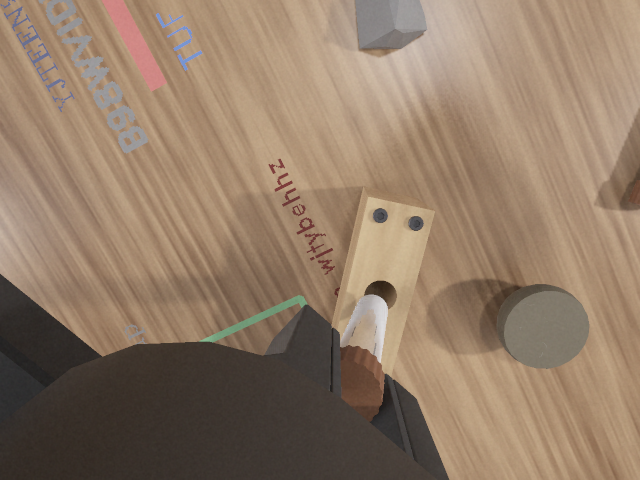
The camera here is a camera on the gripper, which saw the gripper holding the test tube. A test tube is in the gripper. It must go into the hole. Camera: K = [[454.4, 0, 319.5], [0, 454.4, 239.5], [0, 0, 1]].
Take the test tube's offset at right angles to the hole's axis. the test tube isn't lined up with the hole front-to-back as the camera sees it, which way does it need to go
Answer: forward, toward the camera
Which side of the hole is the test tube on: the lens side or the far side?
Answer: the far side
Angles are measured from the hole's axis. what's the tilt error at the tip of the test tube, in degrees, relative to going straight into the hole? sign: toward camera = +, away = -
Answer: -8°
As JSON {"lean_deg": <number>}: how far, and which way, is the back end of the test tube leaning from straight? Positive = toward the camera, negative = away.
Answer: {"lean_deg": 8}
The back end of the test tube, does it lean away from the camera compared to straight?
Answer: No
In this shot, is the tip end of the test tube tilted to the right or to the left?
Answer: It's tilted to the right.
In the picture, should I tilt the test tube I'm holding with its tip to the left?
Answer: Yes
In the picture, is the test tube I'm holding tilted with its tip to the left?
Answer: No
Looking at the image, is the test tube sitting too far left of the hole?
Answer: Yes
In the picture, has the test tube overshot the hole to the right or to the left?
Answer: It has overshot to the left.
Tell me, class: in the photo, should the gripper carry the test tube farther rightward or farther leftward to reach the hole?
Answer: It should carry it farther rightward.
